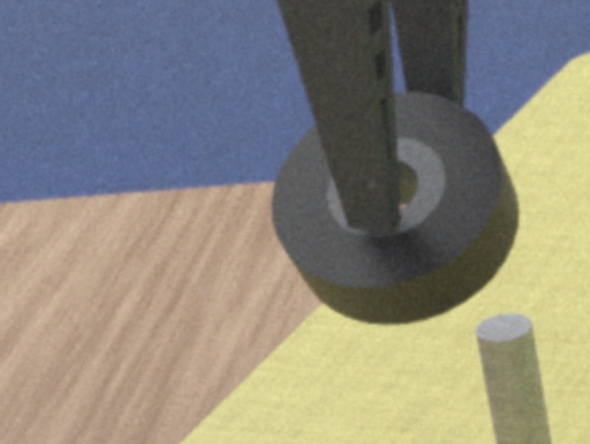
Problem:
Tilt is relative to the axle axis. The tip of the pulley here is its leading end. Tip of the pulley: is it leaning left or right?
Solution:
Right.

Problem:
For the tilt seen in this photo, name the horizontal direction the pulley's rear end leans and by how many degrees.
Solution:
Left, 9°

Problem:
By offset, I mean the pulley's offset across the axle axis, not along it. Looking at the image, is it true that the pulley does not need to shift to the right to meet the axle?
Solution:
No

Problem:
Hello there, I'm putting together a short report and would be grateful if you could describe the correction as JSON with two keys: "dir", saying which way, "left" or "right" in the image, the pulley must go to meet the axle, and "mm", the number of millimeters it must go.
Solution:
{"dir": "right", "mm": 11.7}

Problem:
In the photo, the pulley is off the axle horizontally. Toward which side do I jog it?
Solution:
The right side

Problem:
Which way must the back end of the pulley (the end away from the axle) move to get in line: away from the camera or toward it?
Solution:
Away from the camera

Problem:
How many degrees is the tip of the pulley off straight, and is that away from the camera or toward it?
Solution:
29°, away from the camera

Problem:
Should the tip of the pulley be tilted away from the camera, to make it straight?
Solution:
No

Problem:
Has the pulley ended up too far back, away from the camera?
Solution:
Yes

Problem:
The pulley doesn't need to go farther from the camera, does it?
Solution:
No, it doesn't.
